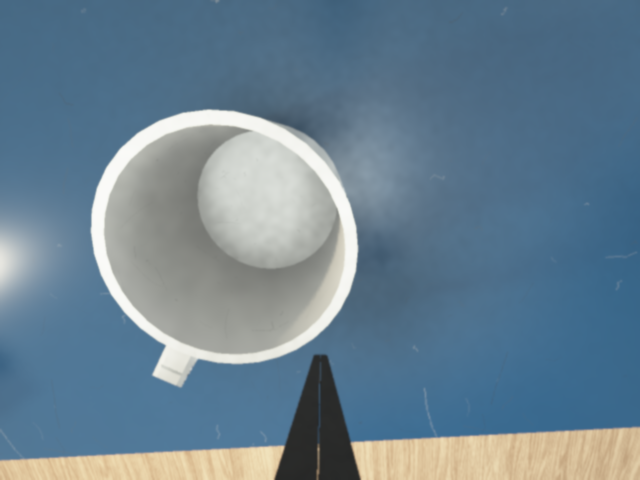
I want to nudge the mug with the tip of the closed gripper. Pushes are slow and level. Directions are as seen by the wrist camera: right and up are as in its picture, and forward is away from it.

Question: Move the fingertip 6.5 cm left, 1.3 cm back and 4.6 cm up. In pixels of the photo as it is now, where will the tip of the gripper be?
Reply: (173, 263)

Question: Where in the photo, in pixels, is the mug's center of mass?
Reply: (250, 228)

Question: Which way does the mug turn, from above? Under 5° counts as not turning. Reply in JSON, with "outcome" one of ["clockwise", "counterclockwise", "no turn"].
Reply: {"outcome": "clockwise"}

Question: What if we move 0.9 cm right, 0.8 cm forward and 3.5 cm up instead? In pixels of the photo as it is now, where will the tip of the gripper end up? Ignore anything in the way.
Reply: (338, 283)

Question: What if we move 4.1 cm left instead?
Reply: (234, 358)

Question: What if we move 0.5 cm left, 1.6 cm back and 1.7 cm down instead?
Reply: (309, 410)

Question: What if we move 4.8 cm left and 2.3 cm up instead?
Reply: (220, 309)

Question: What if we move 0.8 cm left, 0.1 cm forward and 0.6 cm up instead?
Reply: (304, 344)

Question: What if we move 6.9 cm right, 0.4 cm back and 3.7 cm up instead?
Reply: (467, 281)

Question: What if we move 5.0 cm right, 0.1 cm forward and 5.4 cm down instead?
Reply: (423, 468)
